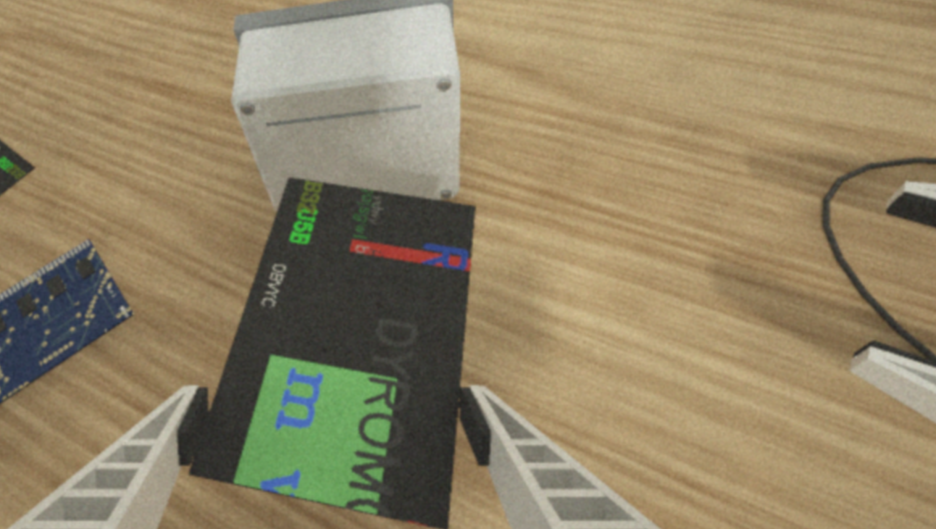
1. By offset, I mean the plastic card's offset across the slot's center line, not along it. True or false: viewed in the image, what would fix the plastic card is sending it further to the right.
False

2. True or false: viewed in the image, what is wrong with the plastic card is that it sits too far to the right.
True

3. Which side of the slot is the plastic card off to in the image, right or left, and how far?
Right, 11.5 mm

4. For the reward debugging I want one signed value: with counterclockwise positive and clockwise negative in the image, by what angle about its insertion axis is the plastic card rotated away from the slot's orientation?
-9°

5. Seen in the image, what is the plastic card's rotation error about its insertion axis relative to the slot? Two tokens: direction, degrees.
clockwise 9

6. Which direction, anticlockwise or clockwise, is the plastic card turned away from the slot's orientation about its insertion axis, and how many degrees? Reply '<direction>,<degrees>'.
clockwise,9

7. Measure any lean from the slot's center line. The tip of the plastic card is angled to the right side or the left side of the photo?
It is angled to the right side.

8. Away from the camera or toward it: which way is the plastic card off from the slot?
toward

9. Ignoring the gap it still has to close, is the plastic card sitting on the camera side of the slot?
Yes

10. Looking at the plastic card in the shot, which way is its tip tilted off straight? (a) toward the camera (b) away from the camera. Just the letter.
b

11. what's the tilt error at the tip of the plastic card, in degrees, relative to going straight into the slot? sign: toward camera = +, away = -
-3°

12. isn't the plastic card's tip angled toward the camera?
no
